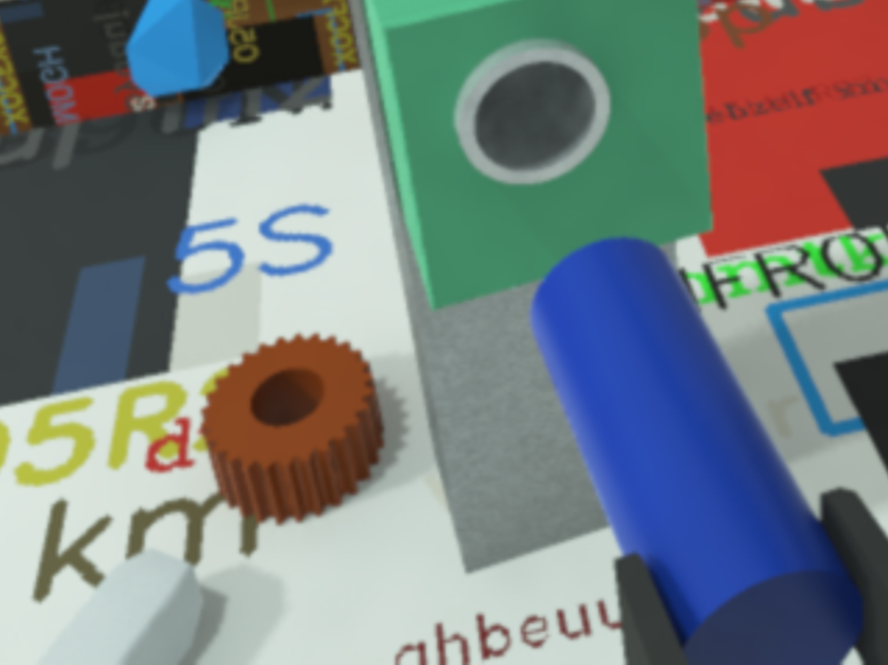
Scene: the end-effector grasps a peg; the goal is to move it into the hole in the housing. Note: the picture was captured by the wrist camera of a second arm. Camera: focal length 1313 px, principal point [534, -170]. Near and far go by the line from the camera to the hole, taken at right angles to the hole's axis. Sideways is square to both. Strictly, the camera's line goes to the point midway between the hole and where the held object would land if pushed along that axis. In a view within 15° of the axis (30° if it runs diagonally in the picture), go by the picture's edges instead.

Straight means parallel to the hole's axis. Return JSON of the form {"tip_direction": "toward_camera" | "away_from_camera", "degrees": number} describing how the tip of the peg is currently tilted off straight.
{"tip_direction": "toward_camera", "degrees": 2}
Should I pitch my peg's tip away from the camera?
Yes.
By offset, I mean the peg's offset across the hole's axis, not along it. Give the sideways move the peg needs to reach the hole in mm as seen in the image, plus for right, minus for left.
+2.2 mm
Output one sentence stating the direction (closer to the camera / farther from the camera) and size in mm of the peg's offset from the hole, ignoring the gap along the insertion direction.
The peg is 2.5 mm closer to the camera.
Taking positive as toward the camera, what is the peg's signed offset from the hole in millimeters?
+2.5 mm
